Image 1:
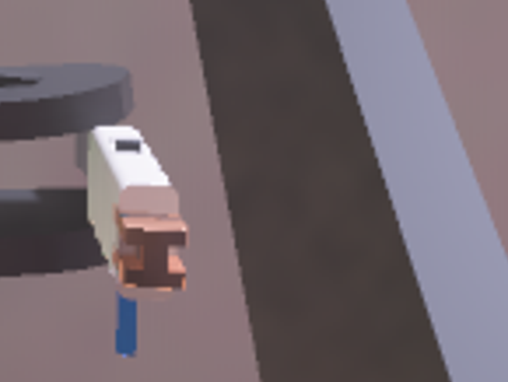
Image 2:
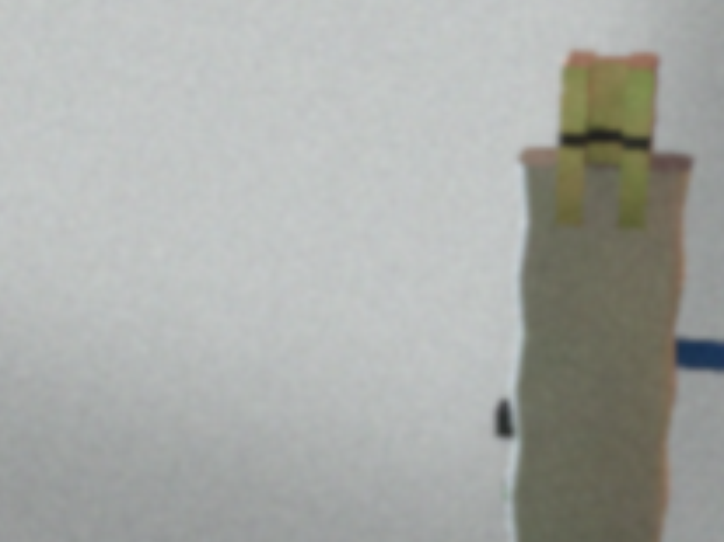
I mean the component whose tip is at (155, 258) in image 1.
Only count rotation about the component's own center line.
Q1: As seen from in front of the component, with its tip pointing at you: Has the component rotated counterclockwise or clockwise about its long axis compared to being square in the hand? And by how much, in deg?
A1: clockwise, 9 deg

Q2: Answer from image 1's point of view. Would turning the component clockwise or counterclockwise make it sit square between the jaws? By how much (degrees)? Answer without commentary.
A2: counterclockwise, 9 deg
